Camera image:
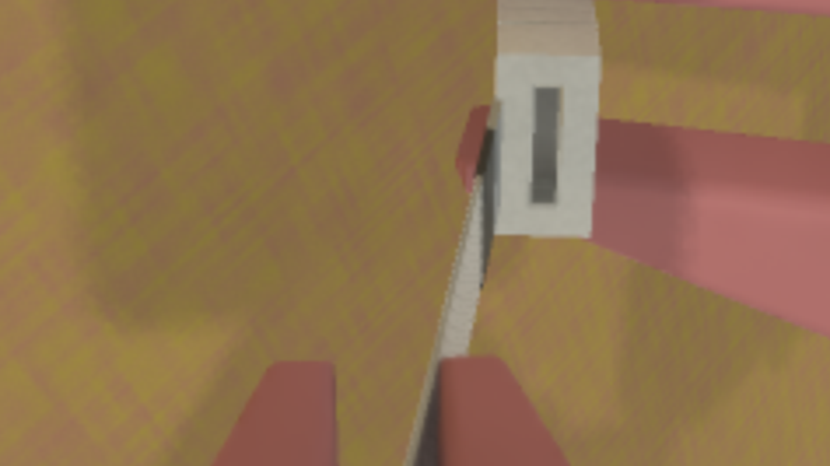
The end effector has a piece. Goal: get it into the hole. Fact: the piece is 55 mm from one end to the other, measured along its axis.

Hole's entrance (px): [545, 148]
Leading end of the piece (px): [496, 154]
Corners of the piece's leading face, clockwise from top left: [492, 99], [502, 100], [500, 206], [490, 205]
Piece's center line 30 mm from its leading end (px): [428, 452]
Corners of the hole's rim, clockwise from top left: [534, 88], [560, 89], [555, 206], [530, 205]
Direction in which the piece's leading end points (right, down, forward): [0.18, -0.41, 0.90]
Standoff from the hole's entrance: 3.0 mm
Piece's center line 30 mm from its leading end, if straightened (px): [492, 456]
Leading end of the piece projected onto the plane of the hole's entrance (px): [496, 133]
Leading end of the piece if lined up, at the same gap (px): [546, 169]
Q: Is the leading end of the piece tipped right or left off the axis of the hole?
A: Right
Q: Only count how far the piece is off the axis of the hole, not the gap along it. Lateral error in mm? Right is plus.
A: -3.7 mm
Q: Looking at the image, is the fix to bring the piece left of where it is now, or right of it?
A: The fix is to bring it right.
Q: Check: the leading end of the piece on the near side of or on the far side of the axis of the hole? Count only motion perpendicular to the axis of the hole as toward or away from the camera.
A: Near side
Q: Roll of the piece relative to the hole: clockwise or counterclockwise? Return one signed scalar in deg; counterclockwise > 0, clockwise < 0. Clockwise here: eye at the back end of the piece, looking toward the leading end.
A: 0
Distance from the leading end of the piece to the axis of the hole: 4.0 mm
